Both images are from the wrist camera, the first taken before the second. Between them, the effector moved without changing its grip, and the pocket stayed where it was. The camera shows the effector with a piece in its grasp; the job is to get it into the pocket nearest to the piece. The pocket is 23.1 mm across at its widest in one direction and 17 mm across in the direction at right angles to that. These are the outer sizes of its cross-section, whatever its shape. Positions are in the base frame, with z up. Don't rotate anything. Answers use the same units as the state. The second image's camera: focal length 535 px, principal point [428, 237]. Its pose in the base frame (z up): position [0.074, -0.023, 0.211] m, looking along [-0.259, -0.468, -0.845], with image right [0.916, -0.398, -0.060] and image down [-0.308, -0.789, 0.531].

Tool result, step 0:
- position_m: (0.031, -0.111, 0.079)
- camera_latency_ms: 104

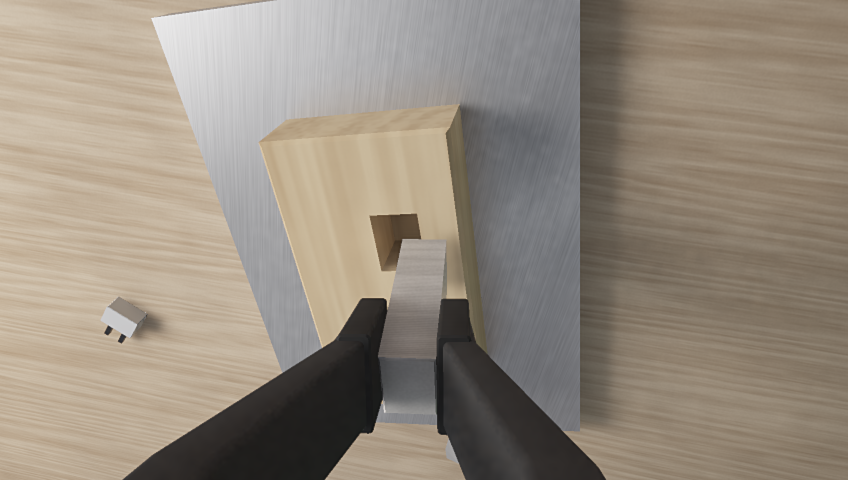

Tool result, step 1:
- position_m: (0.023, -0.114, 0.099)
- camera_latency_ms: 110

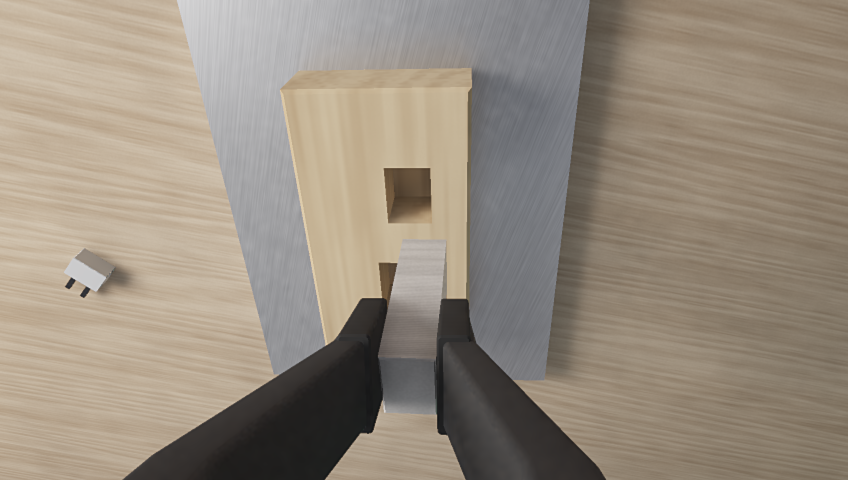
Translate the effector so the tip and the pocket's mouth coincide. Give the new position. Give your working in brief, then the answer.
Now at (0.023, -0.114, 0.099)
Move by (-0.003, 0.014, -0.027)
x: 0.023 - 0.003 = 0.020
y: -0.114 + 0.014 = -0.100
z: 0.099 - 0.027 = 0.072
So: (0.020, -0.100, 0.072)
